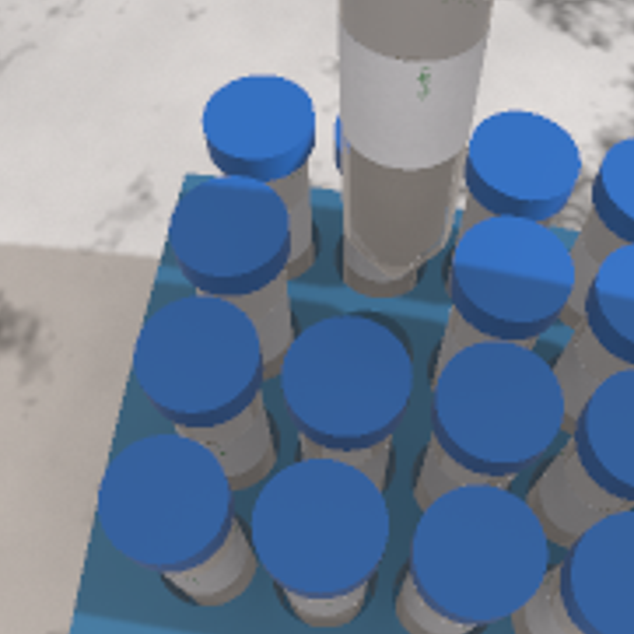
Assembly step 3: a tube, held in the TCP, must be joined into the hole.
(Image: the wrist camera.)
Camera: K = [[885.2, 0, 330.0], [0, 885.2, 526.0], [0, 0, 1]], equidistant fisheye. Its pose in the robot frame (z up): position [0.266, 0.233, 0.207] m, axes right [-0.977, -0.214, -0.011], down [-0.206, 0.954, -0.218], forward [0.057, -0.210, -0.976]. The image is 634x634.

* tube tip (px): [393, 266]
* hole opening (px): [364, 353]
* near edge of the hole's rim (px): [359, 399]
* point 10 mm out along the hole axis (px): [365, 332]
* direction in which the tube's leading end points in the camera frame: [0.02, 0.22, 0.98]
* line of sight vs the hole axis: 24°
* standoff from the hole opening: 37.9 mm
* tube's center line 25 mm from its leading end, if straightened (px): [403, 177]
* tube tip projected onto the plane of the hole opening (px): [383, 360]
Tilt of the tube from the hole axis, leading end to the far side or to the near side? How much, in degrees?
0°
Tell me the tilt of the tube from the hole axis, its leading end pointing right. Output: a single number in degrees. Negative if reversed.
1
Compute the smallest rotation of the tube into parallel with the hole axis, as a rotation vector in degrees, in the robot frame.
[0, -1, 0]
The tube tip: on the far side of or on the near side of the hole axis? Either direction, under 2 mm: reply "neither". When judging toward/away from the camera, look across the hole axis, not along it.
neither
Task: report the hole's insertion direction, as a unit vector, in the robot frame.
[0.00, 0.00, -1.00]
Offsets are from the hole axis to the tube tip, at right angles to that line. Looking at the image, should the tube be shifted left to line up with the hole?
Yes
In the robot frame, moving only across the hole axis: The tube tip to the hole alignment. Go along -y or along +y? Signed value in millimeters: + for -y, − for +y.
0.5
